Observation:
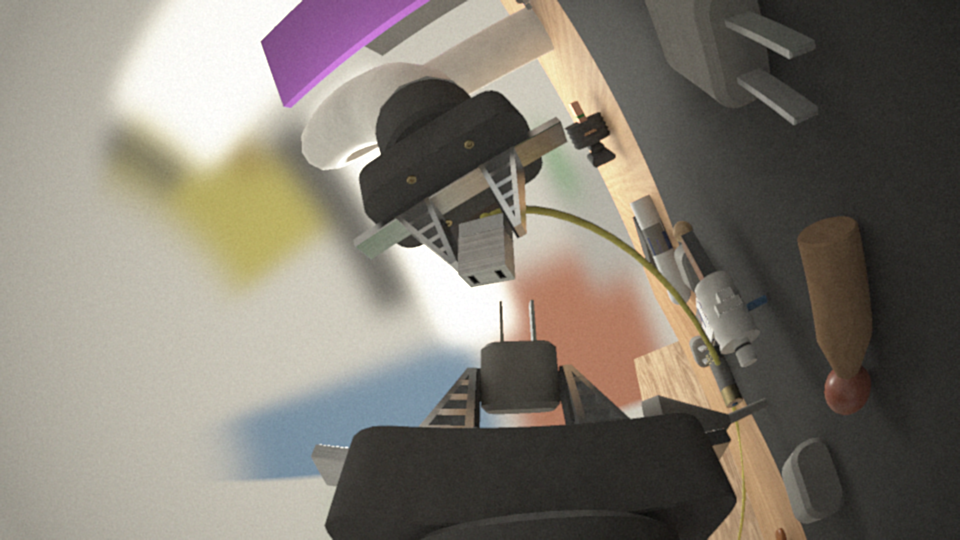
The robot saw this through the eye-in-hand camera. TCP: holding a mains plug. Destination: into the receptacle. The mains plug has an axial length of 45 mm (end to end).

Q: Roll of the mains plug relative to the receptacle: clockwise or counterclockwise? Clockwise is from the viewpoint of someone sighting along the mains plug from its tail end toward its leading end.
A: clockwise
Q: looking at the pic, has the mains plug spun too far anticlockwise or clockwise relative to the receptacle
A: clockwise
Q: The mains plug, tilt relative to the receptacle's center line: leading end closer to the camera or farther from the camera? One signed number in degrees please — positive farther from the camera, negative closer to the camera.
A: -1
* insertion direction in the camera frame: [0.00, -0.87, 0.50]
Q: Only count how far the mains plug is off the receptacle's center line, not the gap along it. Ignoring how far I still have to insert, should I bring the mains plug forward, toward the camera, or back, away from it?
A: I should bring it back.
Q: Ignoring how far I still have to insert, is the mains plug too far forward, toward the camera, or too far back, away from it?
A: It's too far forward.
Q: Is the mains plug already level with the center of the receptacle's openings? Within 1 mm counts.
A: no
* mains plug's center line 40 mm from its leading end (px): [520, 399]
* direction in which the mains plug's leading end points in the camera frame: [-0.01, -0.87, 0.49]
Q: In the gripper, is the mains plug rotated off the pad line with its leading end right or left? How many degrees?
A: 0 degrees
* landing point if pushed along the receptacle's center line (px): [514, 270]
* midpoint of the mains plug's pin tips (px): [516, 302]
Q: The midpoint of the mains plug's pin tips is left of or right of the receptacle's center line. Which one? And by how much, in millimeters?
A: right, 12 mm
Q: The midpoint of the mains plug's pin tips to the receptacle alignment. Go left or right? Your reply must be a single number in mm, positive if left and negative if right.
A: 12
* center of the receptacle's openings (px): [487, 277]
